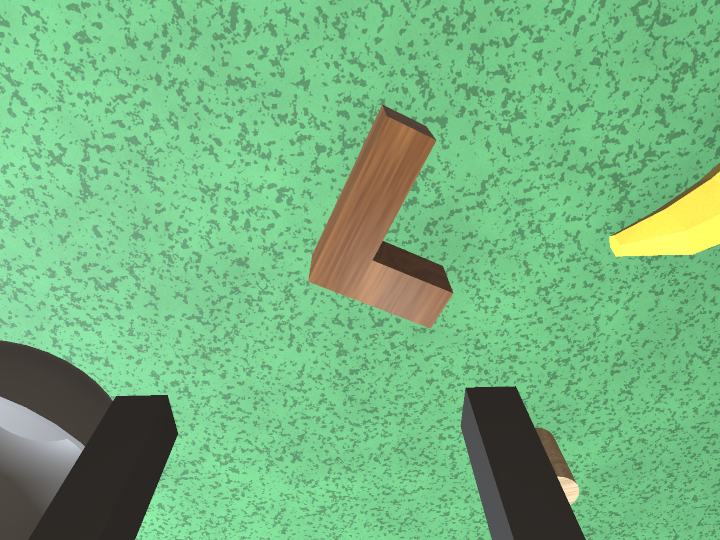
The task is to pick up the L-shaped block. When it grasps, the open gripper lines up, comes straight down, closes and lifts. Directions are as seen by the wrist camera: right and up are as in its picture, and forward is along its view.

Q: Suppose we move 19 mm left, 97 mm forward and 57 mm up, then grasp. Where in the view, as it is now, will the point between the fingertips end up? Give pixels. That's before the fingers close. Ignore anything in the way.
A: [297, 229]

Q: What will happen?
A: A finger hits the L-shaped block on the way in.

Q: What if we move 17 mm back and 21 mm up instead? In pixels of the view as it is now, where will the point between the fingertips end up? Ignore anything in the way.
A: [312, 343]

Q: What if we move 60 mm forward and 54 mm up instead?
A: [332, 228]
